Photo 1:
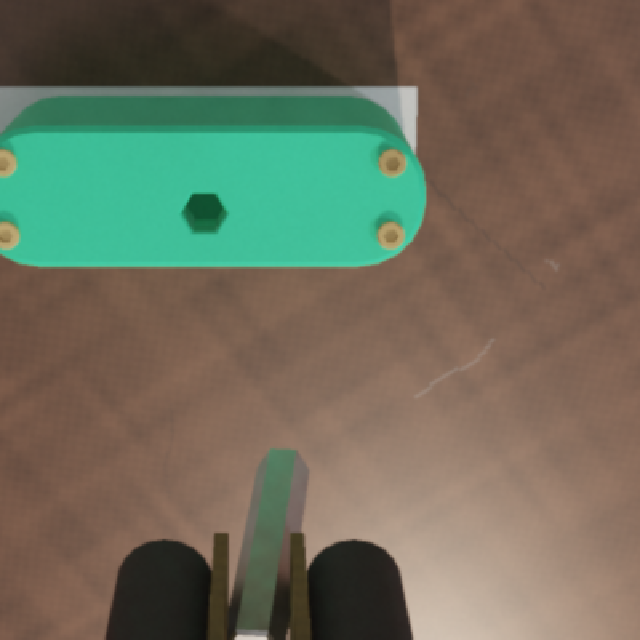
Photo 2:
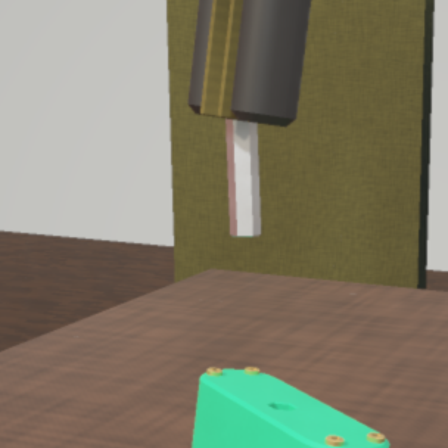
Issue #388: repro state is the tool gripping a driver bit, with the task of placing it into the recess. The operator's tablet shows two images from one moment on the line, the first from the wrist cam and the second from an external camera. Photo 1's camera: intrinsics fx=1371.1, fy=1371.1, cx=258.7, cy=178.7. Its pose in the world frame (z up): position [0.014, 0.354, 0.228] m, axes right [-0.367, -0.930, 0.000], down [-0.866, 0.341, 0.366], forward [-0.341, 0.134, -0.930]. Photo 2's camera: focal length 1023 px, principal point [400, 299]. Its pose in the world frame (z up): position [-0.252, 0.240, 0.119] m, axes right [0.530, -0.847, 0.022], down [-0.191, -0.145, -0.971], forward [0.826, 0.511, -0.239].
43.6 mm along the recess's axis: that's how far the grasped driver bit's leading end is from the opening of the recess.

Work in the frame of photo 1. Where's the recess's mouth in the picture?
[203, 212]

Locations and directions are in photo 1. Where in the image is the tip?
[283, 467]

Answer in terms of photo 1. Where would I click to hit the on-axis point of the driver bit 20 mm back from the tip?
[268, 559]

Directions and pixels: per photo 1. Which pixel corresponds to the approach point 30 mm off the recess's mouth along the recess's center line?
[195, 268]

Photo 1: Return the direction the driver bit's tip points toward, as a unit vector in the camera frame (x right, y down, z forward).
[0.11, -0.34, 0.94]

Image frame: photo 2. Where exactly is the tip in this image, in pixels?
[245, 236]

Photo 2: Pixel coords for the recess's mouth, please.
[282, 406]

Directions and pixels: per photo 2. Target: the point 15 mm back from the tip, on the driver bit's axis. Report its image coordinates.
[243, 168]

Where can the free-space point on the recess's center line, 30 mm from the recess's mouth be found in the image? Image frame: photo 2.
[297, 288]

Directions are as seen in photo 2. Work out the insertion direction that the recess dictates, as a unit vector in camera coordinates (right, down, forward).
[-0.14, 0.98, 0.15]

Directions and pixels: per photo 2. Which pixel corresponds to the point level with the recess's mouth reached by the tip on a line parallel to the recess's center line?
[223, 425]

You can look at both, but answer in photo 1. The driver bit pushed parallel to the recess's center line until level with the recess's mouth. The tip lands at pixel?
[278, 350]

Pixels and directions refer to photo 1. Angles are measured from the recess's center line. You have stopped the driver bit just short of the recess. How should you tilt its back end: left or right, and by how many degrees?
Right, 6°

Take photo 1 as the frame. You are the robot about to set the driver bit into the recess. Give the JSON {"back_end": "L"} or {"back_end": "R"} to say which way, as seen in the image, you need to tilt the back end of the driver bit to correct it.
{"back_end": "R"}

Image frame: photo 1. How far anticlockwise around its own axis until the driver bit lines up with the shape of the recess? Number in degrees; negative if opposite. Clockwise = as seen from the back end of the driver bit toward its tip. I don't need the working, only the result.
0

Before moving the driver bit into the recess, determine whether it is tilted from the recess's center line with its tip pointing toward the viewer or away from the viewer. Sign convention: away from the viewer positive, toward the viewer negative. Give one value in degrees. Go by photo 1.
-7

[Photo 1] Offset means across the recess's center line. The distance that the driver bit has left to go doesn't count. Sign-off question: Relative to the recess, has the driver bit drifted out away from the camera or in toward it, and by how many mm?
Out away from the camera, 22 mm

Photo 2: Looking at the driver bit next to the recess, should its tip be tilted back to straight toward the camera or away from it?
Its tip should be tilted back away from the camera.

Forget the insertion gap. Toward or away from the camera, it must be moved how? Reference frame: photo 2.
Away from the camera

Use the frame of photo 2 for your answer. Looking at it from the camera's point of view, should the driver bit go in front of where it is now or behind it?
behind
